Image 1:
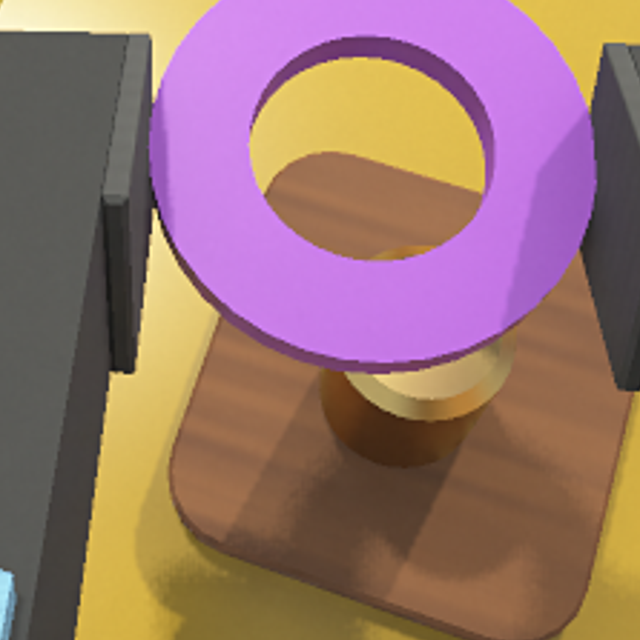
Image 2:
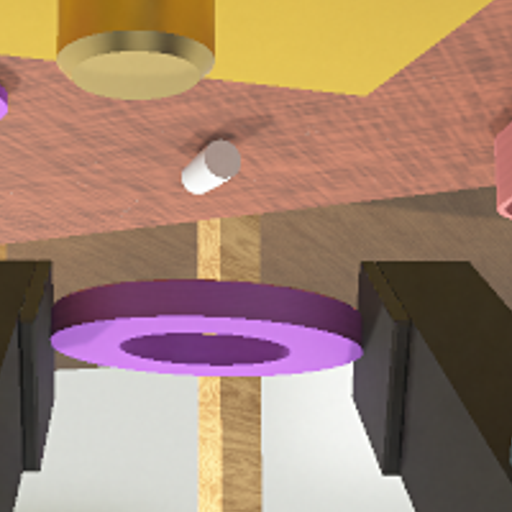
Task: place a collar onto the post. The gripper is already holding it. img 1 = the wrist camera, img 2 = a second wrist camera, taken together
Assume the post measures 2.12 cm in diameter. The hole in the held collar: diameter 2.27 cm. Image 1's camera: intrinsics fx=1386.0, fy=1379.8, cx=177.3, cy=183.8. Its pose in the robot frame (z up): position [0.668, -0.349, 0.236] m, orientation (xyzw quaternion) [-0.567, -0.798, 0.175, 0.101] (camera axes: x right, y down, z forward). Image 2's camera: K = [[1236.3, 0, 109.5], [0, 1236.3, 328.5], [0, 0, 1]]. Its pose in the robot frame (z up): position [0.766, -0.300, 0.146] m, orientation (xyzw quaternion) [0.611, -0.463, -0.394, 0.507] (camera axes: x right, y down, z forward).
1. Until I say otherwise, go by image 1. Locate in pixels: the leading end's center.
(365, 163)

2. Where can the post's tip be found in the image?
(426, 325)

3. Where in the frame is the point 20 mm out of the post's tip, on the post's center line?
(451, 266)

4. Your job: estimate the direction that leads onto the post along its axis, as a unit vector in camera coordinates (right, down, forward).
[0.04, 0.39, 0.92]

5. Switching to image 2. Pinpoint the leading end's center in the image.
(205, 316)

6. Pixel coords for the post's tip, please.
(135, 76)

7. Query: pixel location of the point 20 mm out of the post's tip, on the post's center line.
(134, 222)

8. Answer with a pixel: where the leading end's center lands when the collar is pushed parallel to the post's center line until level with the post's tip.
(205, 92)

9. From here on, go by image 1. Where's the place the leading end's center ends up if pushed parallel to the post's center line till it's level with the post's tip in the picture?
(342, 273)

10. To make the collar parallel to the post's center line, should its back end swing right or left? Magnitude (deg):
Left, 2.6°

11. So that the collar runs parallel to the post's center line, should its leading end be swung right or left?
Right

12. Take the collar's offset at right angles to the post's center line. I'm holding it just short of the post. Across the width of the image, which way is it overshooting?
To the left.

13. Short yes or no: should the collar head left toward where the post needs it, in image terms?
No

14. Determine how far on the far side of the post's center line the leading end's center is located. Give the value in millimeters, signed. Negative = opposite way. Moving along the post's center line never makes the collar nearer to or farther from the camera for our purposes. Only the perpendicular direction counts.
+2.9

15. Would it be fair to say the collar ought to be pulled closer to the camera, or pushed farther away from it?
pulled

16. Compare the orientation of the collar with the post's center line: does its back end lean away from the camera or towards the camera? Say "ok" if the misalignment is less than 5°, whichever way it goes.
ok

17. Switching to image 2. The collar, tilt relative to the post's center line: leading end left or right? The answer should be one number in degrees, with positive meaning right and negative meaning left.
+2.1

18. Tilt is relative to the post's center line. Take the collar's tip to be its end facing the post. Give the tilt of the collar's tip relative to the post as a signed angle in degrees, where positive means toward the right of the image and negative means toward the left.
+2.1°
